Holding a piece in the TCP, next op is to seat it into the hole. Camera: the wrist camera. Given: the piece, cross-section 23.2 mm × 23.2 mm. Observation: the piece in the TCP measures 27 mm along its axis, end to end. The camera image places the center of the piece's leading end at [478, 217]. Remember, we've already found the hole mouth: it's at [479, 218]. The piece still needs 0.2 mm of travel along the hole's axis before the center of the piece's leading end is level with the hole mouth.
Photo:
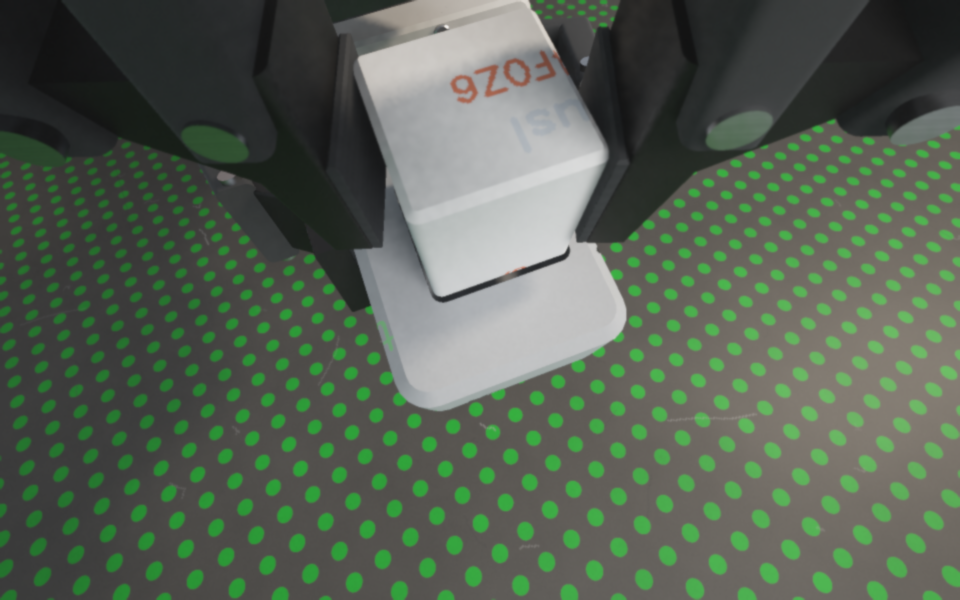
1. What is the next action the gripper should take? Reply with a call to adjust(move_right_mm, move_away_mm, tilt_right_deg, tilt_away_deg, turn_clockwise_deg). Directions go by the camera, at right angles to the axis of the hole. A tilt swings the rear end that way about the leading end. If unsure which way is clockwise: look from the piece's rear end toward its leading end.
adjust(0.2, 0.0, 0, 0, 0)
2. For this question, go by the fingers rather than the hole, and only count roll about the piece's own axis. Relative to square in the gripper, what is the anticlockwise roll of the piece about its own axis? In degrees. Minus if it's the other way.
+19.0
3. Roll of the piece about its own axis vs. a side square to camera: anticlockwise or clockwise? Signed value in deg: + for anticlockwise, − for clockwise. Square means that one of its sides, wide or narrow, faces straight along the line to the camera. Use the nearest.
+19.0
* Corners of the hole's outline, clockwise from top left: [390, 181], [519, 140], [574, 256], [434, 306]
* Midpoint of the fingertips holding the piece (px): [478, 191]
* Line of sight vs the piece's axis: 27.9°
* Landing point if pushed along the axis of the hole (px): [478, 217]
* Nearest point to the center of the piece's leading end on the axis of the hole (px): [479, 217]
